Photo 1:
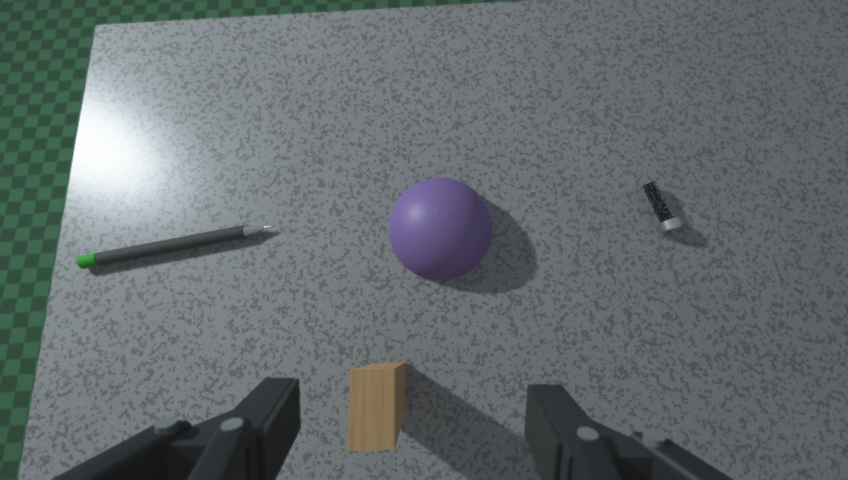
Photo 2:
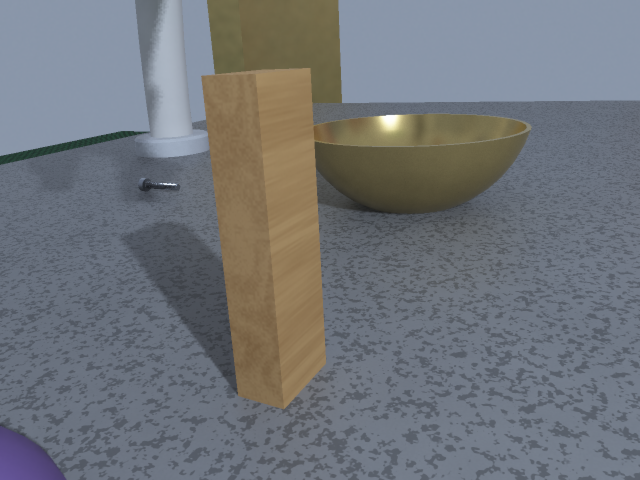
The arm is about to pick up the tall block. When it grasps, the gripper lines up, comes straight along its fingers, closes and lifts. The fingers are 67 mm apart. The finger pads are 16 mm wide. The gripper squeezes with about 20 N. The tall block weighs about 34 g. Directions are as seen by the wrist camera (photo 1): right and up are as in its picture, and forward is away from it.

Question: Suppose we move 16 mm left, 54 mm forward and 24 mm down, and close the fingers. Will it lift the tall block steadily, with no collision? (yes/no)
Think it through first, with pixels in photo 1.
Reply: Open fingertips: [302, 408] and [457, 412]
Their height above the table: 88 mm
Way in: clear.
The fingers overlap it by 20 mm from their tips.
Width at the pads: 18 mm
Once gripped, the pads press on it head-on.
Weight: about 34 g
Center of mass: [383, 395]
The pads can hold that.
Answer: yes

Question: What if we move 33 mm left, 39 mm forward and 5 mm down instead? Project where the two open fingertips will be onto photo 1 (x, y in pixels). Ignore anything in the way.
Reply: [247, 374] and [416, 379]

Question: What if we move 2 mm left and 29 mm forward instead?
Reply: [320, 371] and [501, 375]

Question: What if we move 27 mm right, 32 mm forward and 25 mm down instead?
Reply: [397, 433] and [574, 438]

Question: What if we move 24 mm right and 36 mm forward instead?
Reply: [392, 365] and [565, 370]

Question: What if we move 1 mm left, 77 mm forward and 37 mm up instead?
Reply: [347, 263] and [484, 267]

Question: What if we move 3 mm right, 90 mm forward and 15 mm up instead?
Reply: [358, 305] and [487, 308]

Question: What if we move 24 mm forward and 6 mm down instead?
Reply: [321, 392] and [508, 397]
